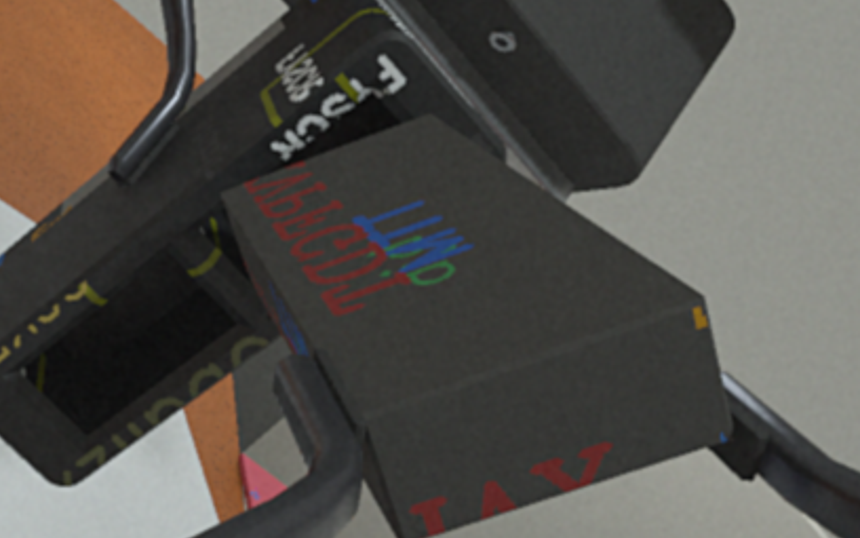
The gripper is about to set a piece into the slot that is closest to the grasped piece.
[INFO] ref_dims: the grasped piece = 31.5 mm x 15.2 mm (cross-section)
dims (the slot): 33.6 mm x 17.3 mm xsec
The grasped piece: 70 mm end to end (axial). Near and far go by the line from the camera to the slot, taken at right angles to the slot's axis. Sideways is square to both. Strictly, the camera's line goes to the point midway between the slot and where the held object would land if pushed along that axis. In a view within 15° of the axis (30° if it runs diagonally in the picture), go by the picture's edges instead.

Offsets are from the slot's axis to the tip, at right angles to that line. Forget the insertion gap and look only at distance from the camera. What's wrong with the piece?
Too close to the camera.
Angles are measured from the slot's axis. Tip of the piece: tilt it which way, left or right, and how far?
6.8° to the right
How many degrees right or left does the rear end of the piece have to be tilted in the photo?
6.8° left.
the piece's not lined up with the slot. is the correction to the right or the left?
to the left
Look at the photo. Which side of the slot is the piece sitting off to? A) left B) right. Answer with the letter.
B
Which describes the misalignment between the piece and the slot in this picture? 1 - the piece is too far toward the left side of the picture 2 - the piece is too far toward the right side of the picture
2
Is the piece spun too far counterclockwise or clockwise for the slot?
Clockwise
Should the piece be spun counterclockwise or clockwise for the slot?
Counterclockwise
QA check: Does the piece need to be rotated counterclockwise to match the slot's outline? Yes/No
Yes
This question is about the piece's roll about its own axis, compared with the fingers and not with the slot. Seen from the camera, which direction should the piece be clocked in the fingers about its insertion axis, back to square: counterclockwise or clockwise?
clockwise
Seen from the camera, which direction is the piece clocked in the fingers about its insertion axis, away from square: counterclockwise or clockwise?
counterclockwise
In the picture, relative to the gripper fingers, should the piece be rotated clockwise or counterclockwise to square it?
It should be rotated clockwise.
